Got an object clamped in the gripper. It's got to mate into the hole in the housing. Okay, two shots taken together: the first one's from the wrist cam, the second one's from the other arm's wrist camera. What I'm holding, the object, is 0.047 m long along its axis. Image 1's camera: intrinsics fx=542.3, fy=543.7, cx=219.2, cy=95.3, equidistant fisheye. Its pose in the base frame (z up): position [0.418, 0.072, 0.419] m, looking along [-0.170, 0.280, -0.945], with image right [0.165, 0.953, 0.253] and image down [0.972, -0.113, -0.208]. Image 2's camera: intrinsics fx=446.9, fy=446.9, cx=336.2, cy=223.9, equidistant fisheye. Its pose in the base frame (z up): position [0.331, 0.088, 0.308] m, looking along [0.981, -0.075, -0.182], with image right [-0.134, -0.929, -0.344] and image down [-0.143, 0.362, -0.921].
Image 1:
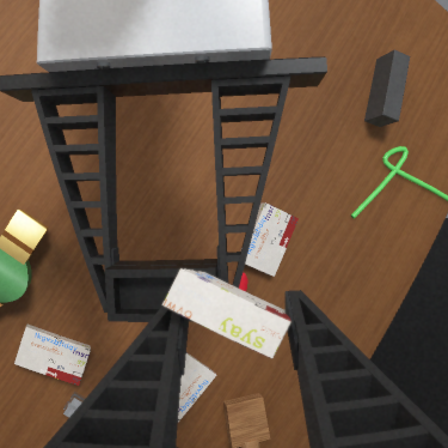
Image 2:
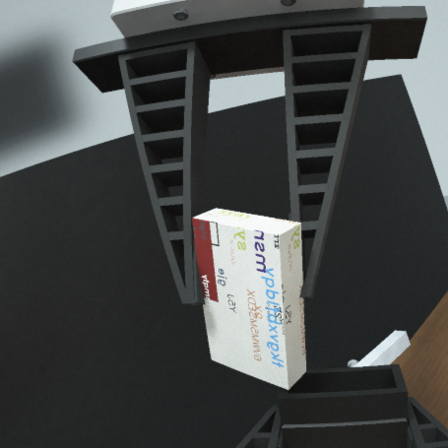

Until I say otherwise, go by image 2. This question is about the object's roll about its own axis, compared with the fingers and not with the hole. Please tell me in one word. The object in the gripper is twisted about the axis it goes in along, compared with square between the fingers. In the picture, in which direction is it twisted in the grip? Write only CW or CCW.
CW

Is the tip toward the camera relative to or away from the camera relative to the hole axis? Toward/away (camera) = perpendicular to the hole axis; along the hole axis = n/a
Away

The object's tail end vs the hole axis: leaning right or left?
Right

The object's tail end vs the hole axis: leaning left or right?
Right

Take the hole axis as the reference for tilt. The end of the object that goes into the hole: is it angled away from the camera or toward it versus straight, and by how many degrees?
Away from the camera, 11°

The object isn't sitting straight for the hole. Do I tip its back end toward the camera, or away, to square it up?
Away

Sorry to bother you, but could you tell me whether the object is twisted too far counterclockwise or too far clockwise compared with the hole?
Clockwise

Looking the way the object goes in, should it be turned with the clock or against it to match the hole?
Against it

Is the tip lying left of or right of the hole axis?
Left

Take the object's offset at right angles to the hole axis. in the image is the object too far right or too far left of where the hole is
too far left
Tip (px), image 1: (238, 305)
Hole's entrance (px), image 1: (160, 295)
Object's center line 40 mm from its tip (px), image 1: (228, 312)
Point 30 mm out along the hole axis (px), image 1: (144, 317)
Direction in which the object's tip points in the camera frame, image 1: [0.10, 0.34, 0.94]
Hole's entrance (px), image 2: (342, 381)
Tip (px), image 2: (257, 366)
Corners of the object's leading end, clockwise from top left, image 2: (211, 360), (231, 345), (306, 371), (288, 390)
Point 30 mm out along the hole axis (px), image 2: (336, 286)
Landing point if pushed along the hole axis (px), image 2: (259, 379)
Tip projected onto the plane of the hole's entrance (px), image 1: (238, 302)
